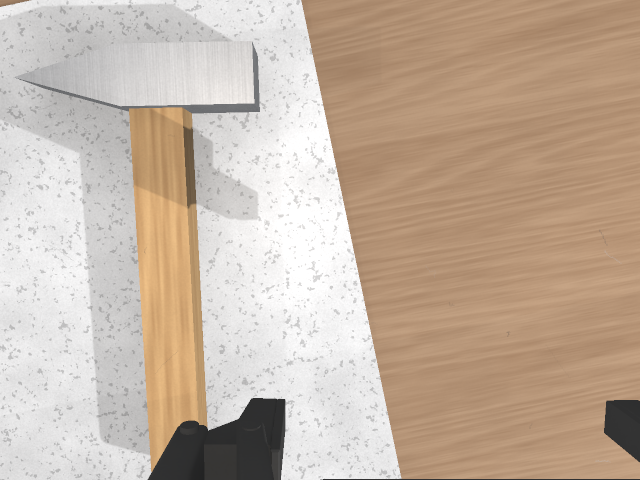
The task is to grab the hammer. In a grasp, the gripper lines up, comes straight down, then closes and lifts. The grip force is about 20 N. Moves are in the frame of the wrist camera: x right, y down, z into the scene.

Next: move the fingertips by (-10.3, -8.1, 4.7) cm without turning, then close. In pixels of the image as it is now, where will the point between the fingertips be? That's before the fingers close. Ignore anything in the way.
(149, 164)

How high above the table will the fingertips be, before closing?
2.5 cm

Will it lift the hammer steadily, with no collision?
No.

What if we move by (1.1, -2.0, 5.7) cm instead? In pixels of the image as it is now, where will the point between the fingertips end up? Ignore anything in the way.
(438, 319)

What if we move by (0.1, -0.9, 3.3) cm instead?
(425, 358)

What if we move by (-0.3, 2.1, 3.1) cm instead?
(415, 446)

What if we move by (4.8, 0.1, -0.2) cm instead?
(611, 419)
